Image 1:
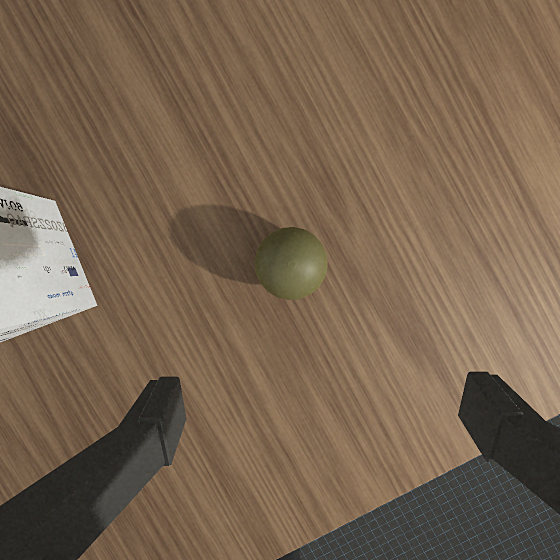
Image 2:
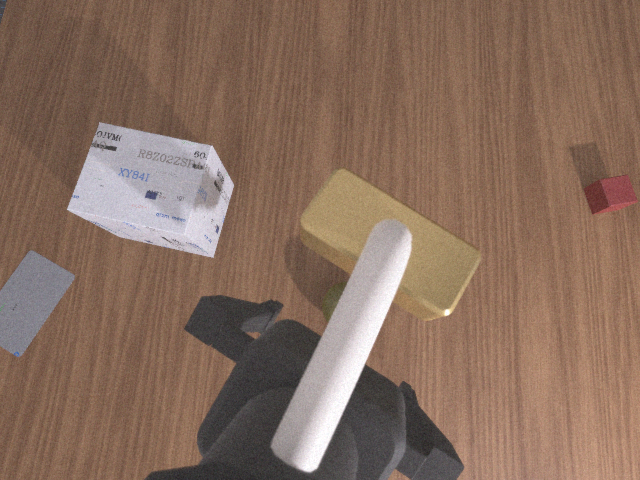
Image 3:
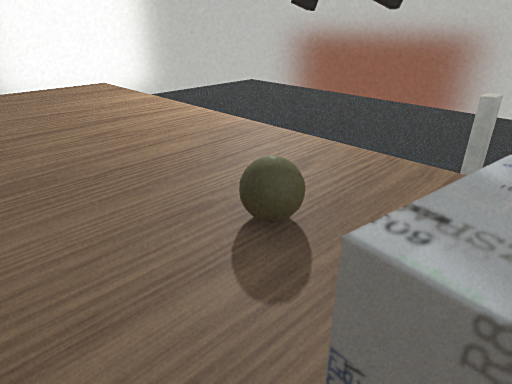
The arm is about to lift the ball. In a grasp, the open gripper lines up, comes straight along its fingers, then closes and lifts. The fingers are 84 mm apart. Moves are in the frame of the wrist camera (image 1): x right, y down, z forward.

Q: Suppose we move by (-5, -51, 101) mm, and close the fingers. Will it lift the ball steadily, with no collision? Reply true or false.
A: true
